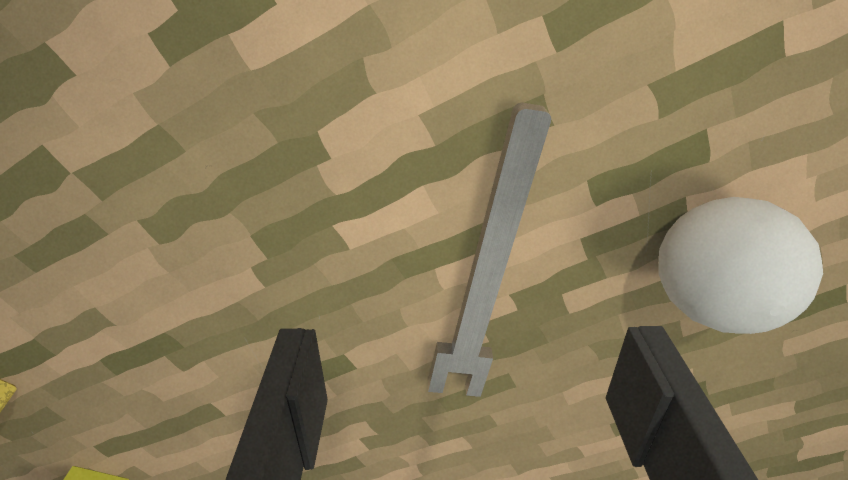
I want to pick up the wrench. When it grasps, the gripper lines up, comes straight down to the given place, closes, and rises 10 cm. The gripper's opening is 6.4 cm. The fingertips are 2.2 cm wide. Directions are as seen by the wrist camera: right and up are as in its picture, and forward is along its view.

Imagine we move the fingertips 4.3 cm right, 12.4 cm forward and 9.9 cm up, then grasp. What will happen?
It slips out of the fingers as they lift.

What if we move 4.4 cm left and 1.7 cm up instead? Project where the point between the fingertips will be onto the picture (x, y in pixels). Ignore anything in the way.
(267, 285)

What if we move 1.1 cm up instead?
(471, 313)

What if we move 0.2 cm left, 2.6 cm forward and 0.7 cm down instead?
(452, 366)

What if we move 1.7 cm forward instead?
(462, 346)
